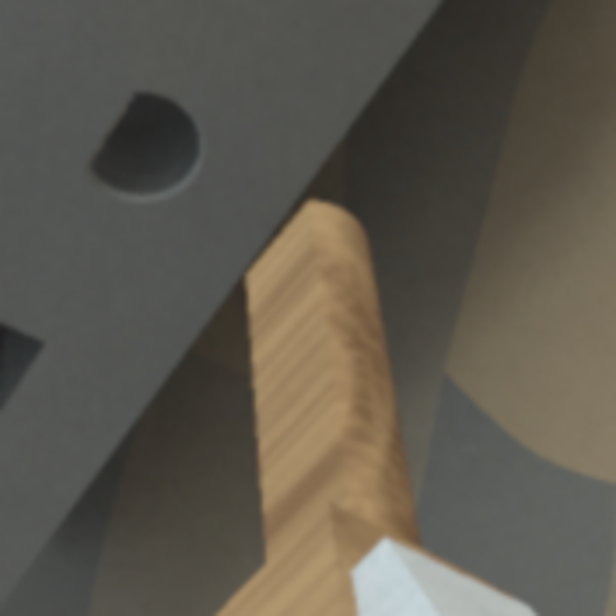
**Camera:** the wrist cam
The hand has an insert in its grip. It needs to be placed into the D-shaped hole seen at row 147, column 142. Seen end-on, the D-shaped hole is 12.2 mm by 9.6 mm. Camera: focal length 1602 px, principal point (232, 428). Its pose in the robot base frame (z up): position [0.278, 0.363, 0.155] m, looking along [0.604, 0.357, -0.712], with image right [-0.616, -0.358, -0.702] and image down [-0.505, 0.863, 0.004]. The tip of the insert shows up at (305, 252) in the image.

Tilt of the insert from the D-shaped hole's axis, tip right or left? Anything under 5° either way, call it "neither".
neither

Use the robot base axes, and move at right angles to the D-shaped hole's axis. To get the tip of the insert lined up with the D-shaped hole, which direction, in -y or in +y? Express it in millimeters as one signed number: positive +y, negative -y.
6.6

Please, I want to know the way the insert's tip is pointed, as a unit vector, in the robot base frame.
[0.81, -0.27, -0.52]

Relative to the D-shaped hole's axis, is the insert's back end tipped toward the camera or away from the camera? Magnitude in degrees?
0°

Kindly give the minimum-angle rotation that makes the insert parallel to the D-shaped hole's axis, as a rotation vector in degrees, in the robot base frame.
[0, -1, 1]

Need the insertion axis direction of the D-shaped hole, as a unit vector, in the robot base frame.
[0.82, -0.26, -0.51]

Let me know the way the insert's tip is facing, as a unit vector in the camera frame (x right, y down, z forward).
[-0.03, -0.64, 0.76]

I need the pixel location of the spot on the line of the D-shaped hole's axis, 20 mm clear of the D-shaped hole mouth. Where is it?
(145, 253)

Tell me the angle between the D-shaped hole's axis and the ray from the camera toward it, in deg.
30°

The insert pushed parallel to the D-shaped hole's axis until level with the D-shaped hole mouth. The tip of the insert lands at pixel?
(285, 134)

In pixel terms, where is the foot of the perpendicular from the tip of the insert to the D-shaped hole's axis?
(145, 268)

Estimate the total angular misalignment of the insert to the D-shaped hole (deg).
1°
